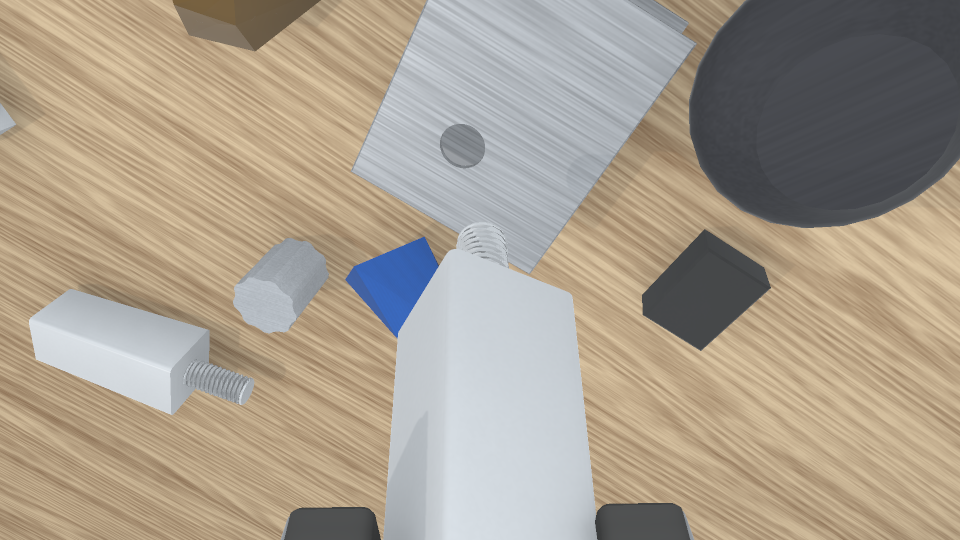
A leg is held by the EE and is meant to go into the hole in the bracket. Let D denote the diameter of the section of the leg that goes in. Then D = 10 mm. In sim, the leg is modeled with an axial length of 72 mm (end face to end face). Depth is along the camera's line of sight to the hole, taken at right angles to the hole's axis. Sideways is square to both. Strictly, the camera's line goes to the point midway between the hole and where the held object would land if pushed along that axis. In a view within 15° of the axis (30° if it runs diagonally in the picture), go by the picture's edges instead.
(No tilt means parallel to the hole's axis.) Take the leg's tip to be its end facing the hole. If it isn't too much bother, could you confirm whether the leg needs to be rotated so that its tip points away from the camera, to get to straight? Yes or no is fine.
Yes
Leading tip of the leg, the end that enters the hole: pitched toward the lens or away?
Toward the lens
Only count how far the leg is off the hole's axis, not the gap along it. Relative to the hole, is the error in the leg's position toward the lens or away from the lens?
Away from the lens
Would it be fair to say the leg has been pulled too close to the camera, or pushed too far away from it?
pushed
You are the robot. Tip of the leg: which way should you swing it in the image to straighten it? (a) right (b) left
a
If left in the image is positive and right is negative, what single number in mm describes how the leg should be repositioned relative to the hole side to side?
+13 mm
